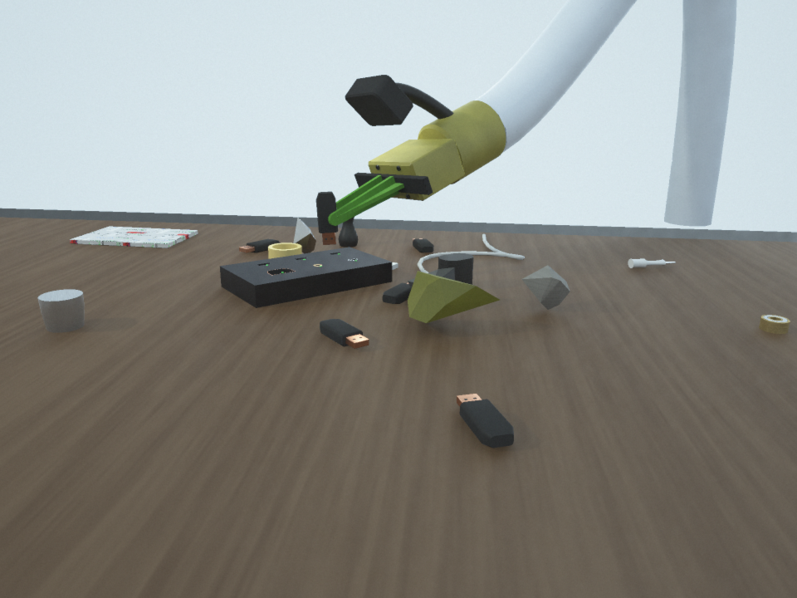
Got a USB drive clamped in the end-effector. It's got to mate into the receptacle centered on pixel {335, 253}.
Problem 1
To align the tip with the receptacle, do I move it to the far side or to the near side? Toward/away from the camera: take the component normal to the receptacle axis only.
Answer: far side
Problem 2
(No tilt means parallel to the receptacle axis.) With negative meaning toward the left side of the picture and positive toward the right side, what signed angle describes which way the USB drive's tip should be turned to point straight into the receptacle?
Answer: -3°
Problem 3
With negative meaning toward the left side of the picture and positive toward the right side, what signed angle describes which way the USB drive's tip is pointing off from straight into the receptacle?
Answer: +3°
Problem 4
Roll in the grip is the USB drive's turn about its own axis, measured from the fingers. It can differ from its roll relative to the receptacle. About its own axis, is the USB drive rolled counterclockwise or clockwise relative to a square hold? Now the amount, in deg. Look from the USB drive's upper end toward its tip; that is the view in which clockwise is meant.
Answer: Hard to tell from this view: somewhere between 59° clockwise and 23° clockwise. I'd look again from closer, or from another side.
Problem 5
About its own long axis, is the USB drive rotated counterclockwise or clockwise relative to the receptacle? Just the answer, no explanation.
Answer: clockwise
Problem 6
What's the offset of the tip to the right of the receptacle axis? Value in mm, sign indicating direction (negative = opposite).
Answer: -6
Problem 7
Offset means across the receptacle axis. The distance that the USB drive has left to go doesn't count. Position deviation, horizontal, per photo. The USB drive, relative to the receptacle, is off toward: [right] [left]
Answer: Left
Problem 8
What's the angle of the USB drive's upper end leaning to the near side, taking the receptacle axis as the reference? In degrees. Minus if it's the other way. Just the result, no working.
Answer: 4
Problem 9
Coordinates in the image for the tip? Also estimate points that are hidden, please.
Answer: (329, 244)
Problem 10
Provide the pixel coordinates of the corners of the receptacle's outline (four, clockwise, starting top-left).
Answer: (329, 253), (340, 252), (342, 253), (331, 254)
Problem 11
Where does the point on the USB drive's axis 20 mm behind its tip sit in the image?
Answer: (327, 223)
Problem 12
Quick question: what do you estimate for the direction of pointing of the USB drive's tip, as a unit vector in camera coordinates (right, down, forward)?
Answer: [0.04, 0.92, 0.38]
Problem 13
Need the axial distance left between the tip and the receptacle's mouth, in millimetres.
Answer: 16
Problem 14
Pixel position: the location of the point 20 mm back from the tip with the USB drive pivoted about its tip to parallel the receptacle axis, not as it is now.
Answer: (329, 222)
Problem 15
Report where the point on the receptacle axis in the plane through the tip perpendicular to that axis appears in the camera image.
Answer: (335, 236)
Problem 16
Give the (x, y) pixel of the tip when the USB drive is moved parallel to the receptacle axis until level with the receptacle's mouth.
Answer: (329, 261)
